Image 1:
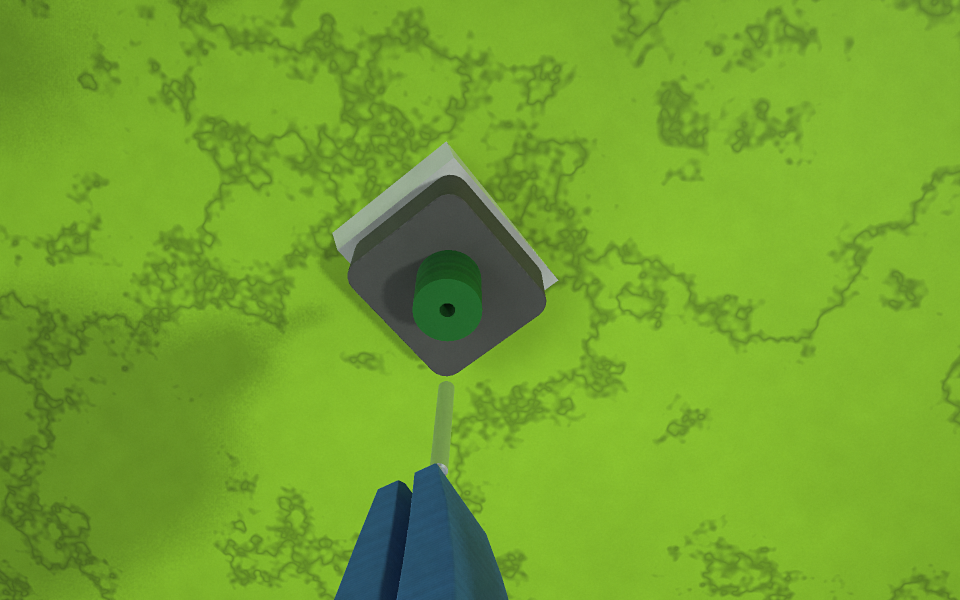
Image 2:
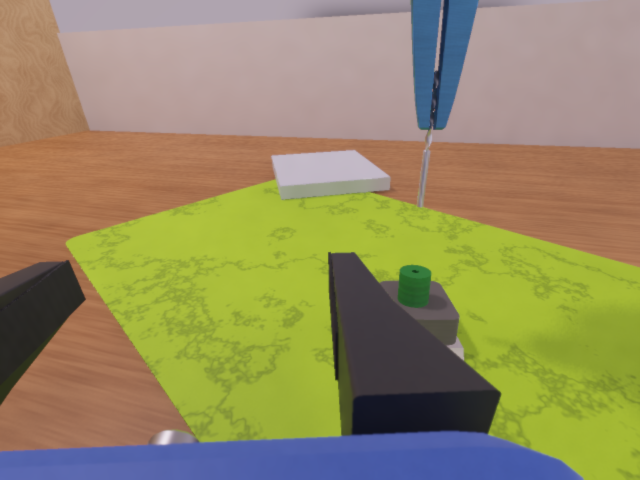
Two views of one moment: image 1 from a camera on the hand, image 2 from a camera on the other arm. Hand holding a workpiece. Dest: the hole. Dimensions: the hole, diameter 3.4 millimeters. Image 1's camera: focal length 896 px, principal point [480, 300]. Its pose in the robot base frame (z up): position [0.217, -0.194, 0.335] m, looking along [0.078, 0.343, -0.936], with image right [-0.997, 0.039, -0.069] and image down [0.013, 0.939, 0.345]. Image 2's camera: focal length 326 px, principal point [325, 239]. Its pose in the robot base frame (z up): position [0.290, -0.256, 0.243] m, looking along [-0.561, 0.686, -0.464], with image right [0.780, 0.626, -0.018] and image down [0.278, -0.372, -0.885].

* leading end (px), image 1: [446, 387]
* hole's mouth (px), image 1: [447, 310]
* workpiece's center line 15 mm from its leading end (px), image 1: [442, 435]
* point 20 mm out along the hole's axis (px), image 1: [445, 356]
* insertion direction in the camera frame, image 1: [-0.01, -0.44, 0.90]
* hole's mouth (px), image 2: [415, 271]
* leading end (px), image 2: [419, 207]
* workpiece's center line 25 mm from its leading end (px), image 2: [427, 150]
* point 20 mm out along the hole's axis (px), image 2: [418, 232]
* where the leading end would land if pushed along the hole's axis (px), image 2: [414, 271]
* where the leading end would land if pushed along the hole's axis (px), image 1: [449, 309]

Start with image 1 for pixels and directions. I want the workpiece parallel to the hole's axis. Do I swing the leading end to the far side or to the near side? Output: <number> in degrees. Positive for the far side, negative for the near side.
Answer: +1

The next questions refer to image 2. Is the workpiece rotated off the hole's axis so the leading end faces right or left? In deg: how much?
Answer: 2 deg left
